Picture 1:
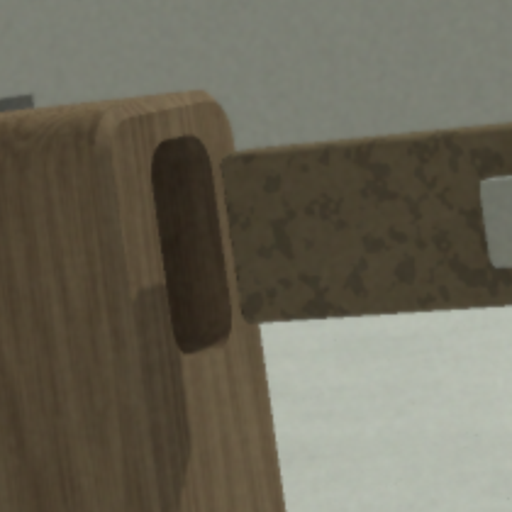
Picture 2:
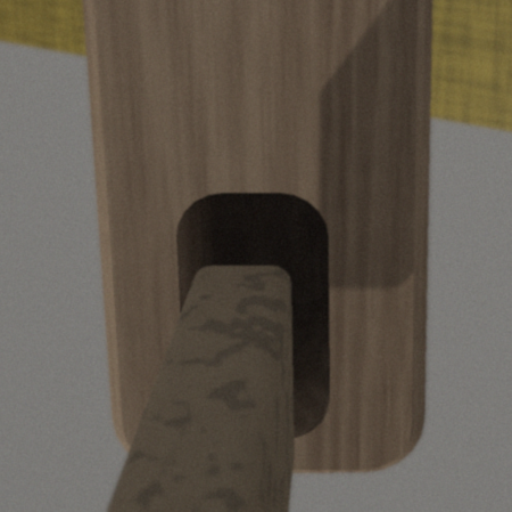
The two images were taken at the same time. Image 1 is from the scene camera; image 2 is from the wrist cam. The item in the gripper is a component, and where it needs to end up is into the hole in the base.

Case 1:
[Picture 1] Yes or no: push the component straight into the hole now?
Yes. It's lined up and straight, so push it straight in.
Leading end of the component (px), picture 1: (247, 235)
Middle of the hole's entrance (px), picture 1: (191, 245)
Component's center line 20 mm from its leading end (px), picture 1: (362, 226)
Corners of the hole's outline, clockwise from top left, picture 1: (146, 144), (206, 130), (236, 344), (177, 364)
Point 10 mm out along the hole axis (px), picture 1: (247, 241)
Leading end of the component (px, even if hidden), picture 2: (245, 368)
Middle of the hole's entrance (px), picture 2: (254, 320)
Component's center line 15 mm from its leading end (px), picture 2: (228, 449)
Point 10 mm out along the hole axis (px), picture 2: (245, 362)
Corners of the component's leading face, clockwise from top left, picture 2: (196, 267), (287, 267), (291, 464), (205, 465)
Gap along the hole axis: 10.1 mm
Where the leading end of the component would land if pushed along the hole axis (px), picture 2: (254, 325)
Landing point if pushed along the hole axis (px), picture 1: (191, 240)
